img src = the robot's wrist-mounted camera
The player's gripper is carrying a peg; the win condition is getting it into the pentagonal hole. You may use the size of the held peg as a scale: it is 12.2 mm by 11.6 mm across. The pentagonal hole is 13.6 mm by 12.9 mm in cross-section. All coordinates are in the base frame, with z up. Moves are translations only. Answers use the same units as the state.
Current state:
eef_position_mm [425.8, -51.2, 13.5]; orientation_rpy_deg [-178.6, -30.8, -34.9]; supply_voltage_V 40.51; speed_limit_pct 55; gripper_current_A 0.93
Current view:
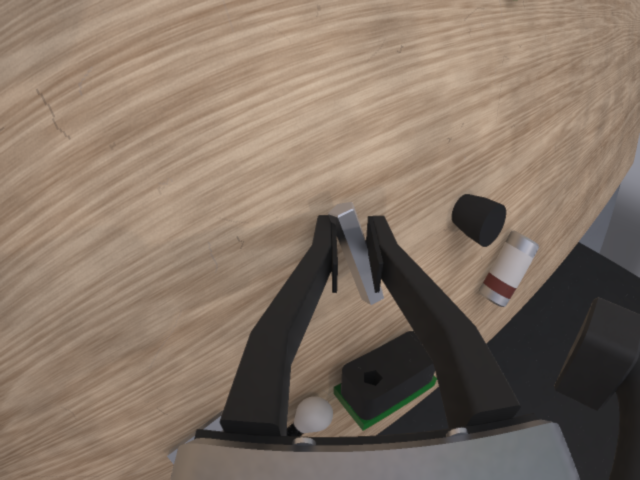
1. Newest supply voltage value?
40.51 V
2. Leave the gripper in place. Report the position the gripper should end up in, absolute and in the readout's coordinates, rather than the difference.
[425.8, -51.2, 13.5]
